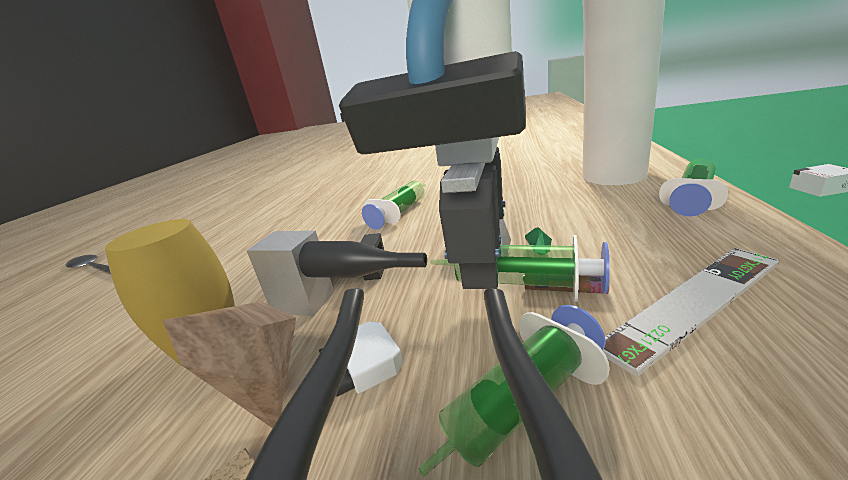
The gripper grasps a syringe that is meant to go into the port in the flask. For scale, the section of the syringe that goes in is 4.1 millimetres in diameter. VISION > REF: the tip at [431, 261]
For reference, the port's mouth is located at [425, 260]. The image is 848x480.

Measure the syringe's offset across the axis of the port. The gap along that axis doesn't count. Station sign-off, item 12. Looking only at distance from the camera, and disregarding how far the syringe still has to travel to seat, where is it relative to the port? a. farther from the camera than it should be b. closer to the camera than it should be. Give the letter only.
a
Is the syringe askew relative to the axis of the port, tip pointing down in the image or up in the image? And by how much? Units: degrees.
1° up
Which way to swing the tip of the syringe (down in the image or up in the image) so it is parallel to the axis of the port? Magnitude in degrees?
1° down
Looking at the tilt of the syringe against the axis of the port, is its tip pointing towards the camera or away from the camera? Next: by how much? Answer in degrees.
2° away
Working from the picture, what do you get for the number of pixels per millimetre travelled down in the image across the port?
1.6
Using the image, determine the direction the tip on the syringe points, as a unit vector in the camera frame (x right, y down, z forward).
[-0.94, -0.01, 0.35]
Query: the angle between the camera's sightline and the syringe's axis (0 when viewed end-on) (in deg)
71
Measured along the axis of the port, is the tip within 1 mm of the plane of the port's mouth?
yes
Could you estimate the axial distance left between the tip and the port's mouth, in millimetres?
0
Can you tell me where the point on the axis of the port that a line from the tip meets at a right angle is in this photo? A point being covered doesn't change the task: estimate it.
[425, 260]
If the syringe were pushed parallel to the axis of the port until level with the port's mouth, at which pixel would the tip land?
[430, 261]
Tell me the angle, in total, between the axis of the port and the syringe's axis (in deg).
2
